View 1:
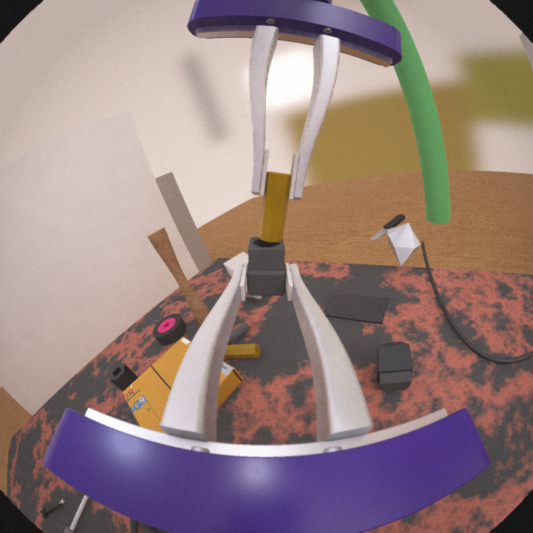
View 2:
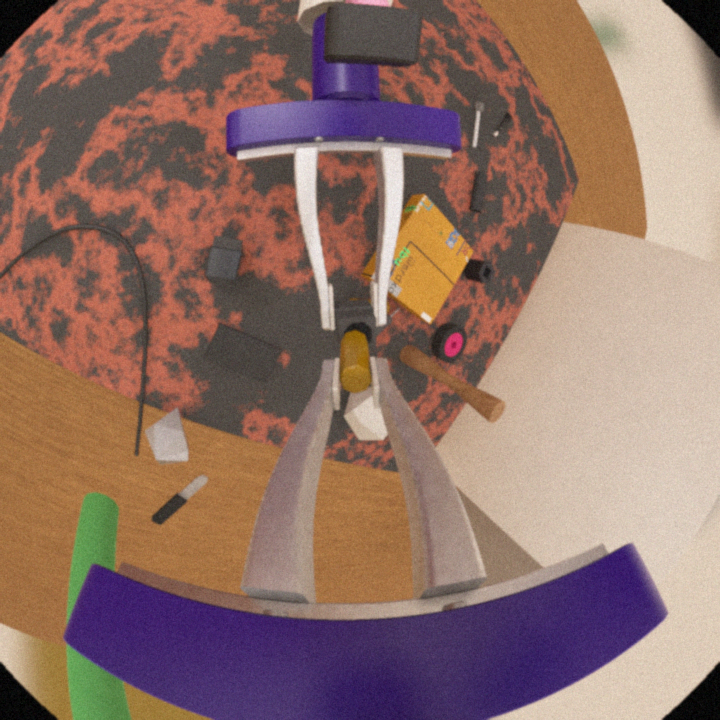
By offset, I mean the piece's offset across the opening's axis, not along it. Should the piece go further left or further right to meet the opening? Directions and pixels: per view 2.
right
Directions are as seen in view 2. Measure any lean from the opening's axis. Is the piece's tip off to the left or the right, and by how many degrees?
The right, 6°
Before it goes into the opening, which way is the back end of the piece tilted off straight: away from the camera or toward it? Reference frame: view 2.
The back end is tilted 2° toward the camera.
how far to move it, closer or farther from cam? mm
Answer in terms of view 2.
closer, 3 mm
